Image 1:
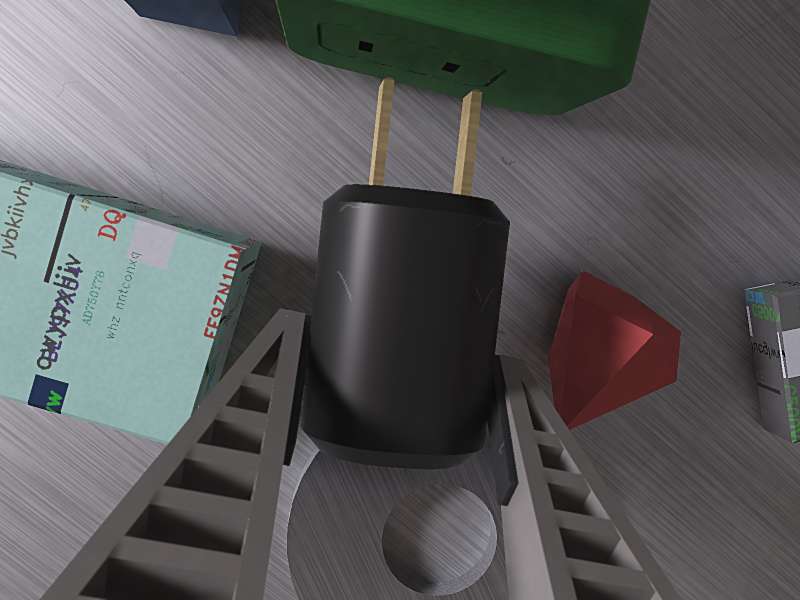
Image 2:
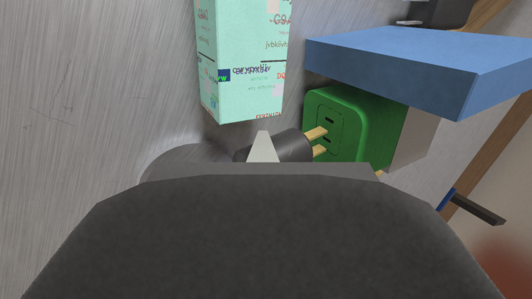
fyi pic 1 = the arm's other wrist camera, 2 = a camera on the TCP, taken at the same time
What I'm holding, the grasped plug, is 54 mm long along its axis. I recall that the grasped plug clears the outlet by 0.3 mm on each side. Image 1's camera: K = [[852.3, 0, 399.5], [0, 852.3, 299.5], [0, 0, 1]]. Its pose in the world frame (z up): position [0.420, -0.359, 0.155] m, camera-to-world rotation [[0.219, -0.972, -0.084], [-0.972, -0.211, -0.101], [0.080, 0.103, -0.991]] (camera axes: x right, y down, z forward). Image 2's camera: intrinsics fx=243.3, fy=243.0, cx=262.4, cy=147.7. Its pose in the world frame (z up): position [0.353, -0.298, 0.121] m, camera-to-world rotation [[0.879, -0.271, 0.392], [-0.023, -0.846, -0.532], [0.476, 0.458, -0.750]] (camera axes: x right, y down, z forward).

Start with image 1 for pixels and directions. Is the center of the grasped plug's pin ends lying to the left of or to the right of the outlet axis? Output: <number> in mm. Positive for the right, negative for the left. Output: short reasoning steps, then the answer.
Tip at x=430, y=87, outlet at x=408, y=57
Gap along the axis ≈ 3.6 mm
Pushed straight in, it lands at x=435, y=62
Its miss has a component of 27.7 px to the right
Scale that way ≈ 6.91 px/mm
Offset = 27.7 / 6.91 = 4.0 mm
Answer: 4.0

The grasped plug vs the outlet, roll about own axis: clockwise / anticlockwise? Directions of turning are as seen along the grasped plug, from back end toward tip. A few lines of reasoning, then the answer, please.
Across its tip, its midline runs from x=381, y=80 to x=477, y=93
Matched to the outlet, that would run from x=381, y=80 to x=478, y=93
So it's rolled about 2° clockwise
Answer: Clockwise

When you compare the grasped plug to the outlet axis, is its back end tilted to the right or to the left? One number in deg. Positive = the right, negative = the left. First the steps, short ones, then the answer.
Tip at x=430, y=87
50 mm back along its center line: x=393, y=426
If it were straight, that would be at x=355, y=418
The difference has a component of 38.0 px to the right
At about 6.71 px/mm, that's 38.0 / 6.71 = 5.7 mm
Its back end leans asin(5.7 / 50) = 7° that way, so its tip points to the left
Answer: 7

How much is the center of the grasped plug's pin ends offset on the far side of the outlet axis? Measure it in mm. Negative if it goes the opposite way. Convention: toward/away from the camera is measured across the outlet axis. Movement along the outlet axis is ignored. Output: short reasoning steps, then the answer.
Image 1: tip at x=430, y=87, outlet at x=408, y=57
Image 2: tip at x=323, y=138, outlet at x=327, y=130
Let g be the gap along the axis, d the offset away from image 1's camera, and s the offset to the right in image 1
s ≈ 4.0 mm
In image 1 it looks 3.3 mm out along the axis: 0.98 g + 0.19 d = 3.3
In image 2 it looks 3.8 mm across the axis (down is positive): -0.53 d + 0.85 s = 3.8
Solving: g = 3.5 mm, d = -0.8 mm
Answer: -0.8

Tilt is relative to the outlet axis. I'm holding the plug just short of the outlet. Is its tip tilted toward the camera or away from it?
Away from the camera.

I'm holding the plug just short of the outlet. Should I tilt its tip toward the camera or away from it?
Toward the camera.
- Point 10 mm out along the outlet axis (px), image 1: x=393, y=125
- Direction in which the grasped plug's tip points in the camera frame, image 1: [0.11, -0.99, -0.06]
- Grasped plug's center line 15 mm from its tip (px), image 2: x=303, y=148
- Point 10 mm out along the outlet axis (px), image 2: x=314, y=134
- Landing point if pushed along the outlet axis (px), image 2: x=328, y=136
